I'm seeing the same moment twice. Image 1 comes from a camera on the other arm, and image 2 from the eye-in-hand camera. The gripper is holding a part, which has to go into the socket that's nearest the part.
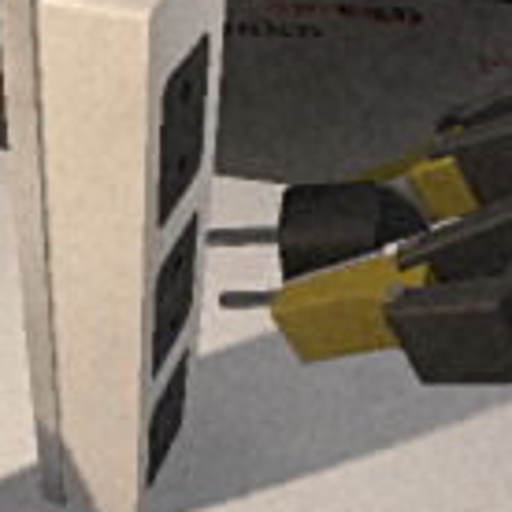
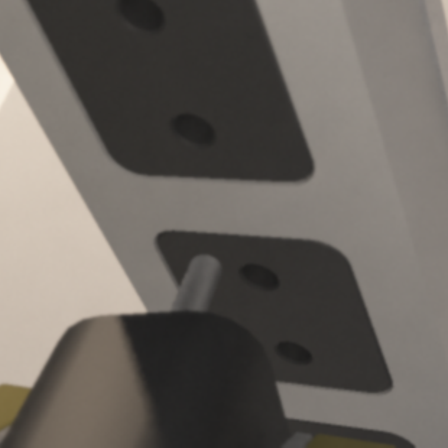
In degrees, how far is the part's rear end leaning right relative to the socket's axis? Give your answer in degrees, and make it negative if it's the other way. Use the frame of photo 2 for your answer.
3

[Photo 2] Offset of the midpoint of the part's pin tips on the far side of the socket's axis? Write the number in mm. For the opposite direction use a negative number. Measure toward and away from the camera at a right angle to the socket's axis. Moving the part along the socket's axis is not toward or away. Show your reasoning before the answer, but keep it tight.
Photo 2: leading end at (223, 321), socket at (276, 316)
Photo 1: leading end at (214, 270), socket at (175, 296)
Let g be the gap along the axis, d the offset away from photo 2's camera, and s the offset to the right in photo 2
s ≈ -6.8 mm
In photo 2 it looks 3.1 mm out along the axis: 0.86 g + 0.5 d + 0.01 s = 3.1
In photo 1 it looks -8.5 mm across the axis (down is positive): 0.97 d - 0.25 s = -8.5
Solving: g = 9.8 mm, d = -10.5 mm
Answer: -10.5

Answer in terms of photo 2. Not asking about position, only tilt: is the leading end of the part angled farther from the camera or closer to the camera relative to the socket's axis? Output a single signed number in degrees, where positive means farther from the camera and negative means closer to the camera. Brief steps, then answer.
If it were straight, the part would be seen about 61° from end-on
It's seen about 44° from end-on
Its rear end leans 61 - 44 = 17° closer to the camera, so its leading end points farther from the camera
Answer: 17

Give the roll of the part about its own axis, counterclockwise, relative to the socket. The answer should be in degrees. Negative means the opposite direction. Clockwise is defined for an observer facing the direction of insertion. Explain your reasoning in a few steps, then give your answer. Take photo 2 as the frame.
Across its leading end, its midline runs from (209, 322) to (238, 320)
Matched to the socket, that would run from (209, 322) to (238, 320)
So it's rolled about 0°
Answer: 0

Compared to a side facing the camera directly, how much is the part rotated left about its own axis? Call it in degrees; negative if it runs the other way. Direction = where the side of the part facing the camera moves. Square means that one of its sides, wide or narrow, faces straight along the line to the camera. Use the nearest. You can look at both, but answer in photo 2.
29
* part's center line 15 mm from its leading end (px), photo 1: (276, 267)
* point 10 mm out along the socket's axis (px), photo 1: (212, 306)
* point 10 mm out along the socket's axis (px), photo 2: (254, 375)
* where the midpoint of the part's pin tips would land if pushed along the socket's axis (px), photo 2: (247, 264)
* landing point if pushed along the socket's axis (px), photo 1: (176, 260)
